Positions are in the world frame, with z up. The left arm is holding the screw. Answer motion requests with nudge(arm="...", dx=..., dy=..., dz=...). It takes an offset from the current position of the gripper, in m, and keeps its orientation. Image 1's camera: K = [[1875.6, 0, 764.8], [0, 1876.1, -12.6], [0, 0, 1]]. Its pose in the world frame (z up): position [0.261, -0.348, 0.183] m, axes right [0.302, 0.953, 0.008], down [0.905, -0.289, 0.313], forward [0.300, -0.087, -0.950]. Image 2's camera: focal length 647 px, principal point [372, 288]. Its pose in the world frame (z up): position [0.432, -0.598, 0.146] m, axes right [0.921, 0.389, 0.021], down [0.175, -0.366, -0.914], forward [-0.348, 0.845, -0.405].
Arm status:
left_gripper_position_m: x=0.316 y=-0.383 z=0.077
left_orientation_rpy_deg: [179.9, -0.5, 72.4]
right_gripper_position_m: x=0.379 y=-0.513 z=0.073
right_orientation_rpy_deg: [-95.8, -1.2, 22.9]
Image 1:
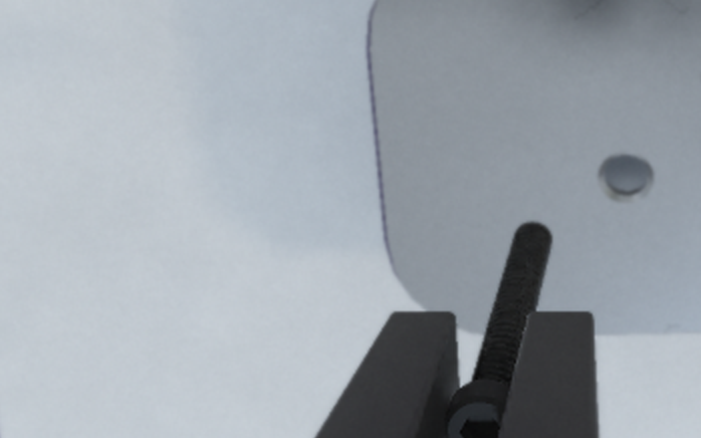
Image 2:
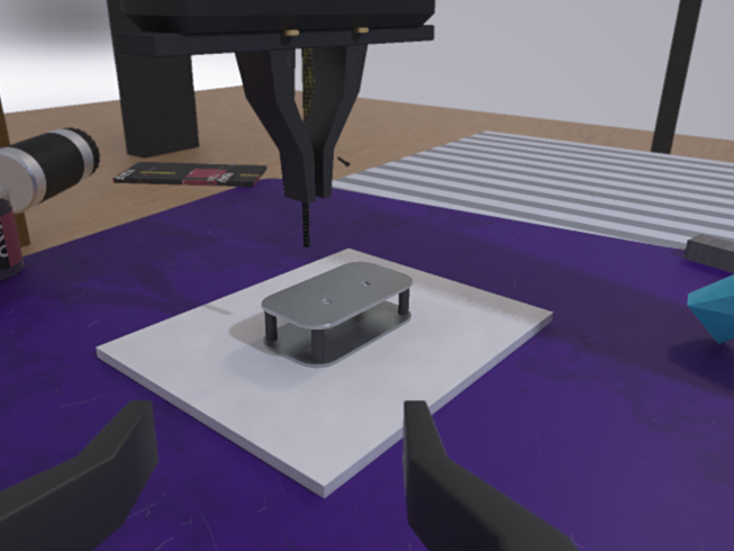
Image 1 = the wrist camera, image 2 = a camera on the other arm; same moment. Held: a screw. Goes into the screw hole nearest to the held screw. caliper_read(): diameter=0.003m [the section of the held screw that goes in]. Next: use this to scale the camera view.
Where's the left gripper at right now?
x=0.316 y=-0.383 z=0.077
